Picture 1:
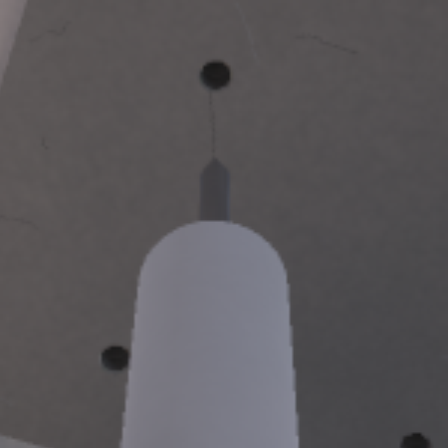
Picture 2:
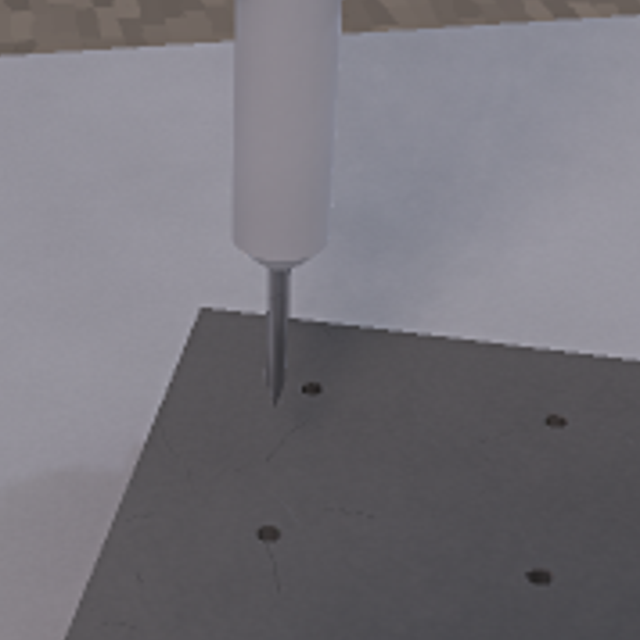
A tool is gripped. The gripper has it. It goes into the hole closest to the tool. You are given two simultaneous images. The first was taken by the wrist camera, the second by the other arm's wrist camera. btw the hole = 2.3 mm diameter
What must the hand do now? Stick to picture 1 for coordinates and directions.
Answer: It's lined up and straight, so slide it straight in.
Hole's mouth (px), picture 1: [215, 76]
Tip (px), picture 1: [215, 160]
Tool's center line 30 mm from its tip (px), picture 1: [210, 404]
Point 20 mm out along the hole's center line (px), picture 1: [213, 188]
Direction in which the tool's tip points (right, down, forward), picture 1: [0.00, -0.31, 0.95]
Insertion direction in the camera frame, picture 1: [0.00, -0.31, 0.95]
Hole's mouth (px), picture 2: [268, 533]
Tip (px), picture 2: [274, 405]
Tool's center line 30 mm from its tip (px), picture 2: [284, 110]
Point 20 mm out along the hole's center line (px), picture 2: [275, 362]
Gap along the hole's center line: 15 mm
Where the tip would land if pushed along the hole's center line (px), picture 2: [269, 534]
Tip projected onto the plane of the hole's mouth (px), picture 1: [216, 77]
